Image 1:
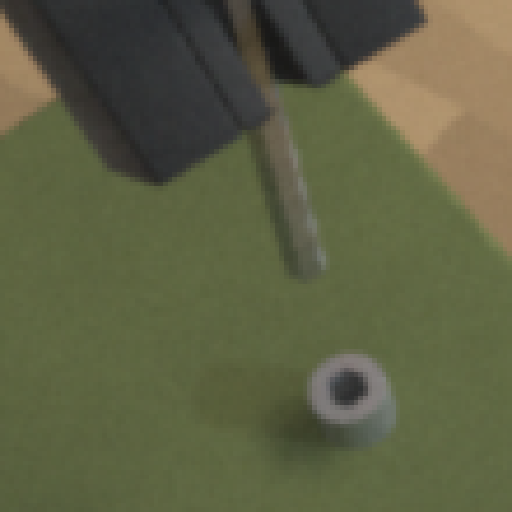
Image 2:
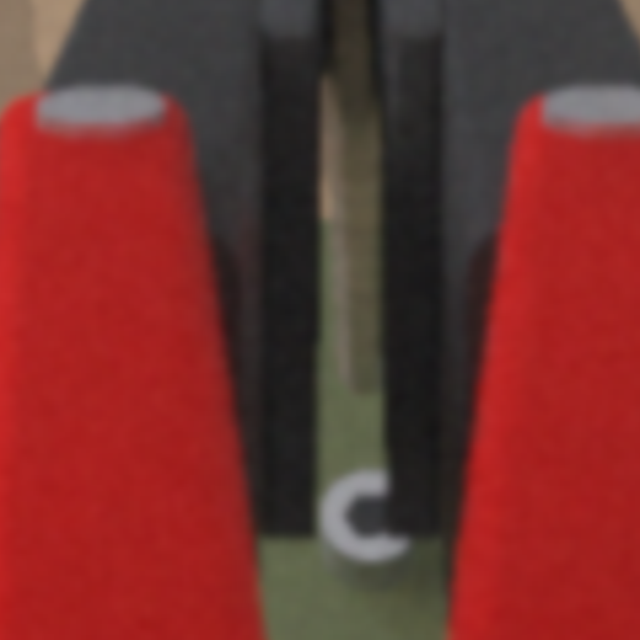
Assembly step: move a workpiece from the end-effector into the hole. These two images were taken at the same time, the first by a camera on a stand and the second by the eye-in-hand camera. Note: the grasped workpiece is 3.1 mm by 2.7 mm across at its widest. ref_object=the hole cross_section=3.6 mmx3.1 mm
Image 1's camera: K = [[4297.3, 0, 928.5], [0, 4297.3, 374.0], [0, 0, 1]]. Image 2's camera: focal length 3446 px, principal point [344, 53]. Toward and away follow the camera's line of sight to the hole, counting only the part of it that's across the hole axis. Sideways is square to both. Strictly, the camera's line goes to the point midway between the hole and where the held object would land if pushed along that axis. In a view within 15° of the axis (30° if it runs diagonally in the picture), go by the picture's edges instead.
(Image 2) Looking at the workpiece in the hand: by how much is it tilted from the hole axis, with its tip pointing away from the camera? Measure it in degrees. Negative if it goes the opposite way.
-5
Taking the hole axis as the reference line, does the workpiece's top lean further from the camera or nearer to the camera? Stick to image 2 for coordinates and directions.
Further
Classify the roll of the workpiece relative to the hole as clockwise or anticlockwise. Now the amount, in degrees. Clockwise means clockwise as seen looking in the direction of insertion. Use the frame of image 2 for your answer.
Hard to tell from this view: somewhere between 11° clockwise and 18° anticlockwise. A closer look or another angle would help.
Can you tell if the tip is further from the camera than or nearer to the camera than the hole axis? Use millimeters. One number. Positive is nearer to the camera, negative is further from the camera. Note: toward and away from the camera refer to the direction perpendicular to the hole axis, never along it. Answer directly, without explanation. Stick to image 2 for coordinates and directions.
+0.2
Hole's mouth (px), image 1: [347, 388]
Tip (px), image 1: [305, 266]
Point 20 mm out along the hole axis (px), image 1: [297, 262]
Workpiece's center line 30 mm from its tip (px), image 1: [251, 72]
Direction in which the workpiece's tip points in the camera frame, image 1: [-0.01, 0.42, 0.91]
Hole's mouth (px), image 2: [370, 515]
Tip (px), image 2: [364, 376]
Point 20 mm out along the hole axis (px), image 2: [372, 361]
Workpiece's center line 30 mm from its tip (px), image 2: [353, 52]
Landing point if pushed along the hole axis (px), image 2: [363, 518]
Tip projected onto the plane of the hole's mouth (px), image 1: [350, 383]
